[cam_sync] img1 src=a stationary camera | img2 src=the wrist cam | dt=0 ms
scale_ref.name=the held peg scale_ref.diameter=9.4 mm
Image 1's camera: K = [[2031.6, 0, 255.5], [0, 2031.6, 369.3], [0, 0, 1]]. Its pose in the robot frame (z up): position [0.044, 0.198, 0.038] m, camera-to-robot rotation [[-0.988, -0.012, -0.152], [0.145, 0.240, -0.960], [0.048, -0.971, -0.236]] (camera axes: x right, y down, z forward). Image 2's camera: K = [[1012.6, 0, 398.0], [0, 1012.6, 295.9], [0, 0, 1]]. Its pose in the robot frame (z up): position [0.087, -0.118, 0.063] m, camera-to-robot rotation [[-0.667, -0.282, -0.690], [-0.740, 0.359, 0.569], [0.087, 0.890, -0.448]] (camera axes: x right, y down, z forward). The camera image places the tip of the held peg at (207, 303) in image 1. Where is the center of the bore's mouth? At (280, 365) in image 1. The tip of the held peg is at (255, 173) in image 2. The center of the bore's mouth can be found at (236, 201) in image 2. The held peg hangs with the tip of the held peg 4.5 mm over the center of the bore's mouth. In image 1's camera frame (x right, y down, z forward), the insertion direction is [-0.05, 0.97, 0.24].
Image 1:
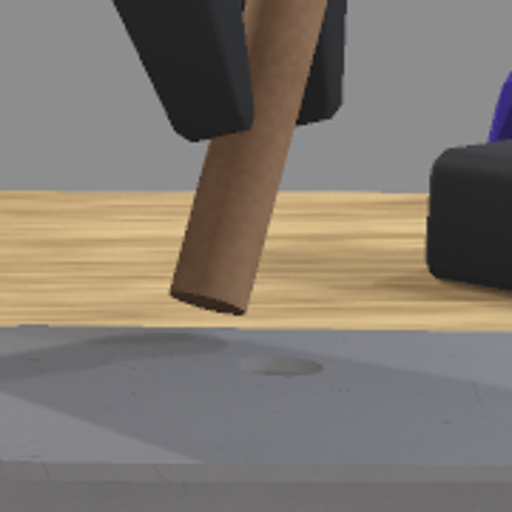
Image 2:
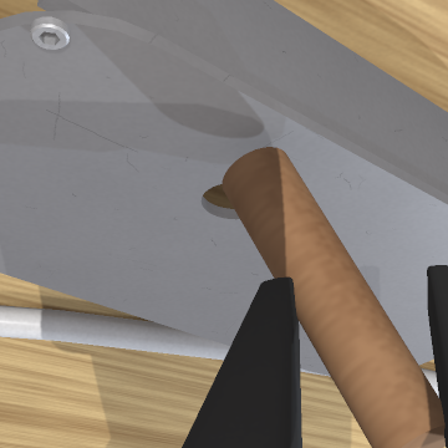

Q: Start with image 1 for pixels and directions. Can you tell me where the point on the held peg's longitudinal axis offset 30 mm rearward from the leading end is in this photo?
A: (270, 64)
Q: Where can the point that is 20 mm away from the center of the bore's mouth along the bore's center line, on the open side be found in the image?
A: (289, 190)
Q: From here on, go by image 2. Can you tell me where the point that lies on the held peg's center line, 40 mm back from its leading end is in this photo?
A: (407, 426)
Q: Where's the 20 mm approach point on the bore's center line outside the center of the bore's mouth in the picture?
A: (238, 327)
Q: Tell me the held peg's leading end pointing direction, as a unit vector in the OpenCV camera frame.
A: [-0.49, -0.77, 0.42]
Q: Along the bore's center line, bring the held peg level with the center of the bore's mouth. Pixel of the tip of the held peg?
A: (254, 144)
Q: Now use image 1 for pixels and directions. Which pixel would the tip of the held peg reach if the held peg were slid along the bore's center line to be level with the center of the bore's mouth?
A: (205, 340)
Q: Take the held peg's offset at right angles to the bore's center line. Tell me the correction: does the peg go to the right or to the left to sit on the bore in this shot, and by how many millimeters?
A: To the right, 9 millimeters
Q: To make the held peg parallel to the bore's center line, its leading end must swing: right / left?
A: right
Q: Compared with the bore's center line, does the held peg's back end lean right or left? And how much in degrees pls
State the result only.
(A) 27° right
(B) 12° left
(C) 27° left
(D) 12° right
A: D
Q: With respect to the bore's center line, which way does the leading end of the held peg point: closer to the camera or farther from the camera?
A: closer
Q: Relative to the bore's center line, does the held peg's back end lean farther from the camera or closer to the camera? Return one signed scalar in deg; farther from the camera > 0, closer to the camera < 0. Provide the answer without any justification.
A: +21
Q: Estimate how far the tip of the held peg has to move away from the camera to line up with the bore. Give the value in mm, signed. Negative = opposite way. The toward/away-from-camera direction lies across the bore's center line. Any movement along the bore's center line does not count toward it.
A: -11
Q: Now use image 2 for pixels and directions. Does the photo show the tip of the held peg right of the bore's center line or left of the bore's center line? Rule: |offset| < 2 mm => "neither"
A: right
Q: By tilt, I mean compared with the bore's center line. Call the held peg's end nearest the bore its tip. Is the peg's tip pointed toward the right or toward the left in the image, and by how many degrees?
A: Toward the left, 24°
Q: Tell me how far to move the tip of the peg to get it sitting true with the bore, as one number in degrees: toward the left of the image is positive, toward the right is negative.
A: -24°
